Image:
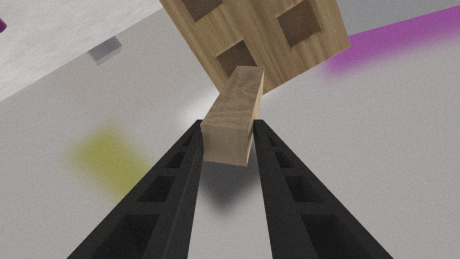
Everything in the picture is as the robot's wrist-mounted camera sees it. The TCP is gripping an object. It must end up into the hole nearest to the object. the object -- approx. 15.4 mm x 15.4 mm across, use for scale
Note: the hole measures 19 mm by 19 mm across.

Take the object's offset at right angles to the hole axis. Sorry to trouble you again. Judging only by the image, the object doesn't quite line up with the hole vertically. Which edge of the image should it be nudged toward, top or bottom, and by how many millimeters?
Top, 7.6 mm
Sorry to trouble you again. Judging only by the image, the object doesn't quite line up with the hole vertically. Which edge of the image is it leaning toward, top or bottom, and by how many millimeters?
Bottom, 7.6 mm
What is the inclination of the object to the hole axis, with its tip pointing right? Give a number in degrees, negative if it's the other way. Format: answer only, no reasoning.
11.8
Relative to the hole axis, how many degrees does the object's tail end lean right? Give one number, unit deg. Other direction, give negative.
-11.8
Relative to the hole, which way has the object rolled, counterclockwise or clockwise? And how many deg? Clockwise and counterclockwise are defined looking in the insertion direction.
Clockwise, 31.3 degrees
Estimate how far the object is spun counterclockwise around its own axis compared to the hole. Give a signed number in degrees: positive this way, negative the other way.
-31.3
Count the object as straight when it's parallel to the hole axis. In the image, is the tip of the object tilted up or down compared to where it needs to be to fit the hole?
up
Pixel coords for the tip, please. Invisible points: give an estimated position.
[250, 79]
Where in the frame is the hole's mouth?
[237, 63]
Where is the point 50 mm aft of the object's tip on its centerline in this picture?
[233, 123]
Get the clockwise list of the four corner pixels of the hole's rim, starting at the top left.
[215, 57], [243, 39], [258, 68], [231, 84]
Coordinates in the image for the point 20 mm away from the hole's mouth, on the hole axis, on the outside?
[238, 70]
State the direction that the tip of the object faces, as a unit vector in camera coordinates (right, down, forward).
[0.21, -0.54, 0.82]
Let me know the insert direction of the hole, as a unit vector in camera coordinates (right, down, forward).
[0.01, -0.47, 0.88]
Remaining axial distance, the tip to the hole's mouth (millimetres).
Unclear when looking along the axis: probably 5 to 19 mm. A look from the side would help.
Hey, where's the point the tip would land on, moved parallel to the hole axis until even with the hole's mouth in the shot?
[249, 75]
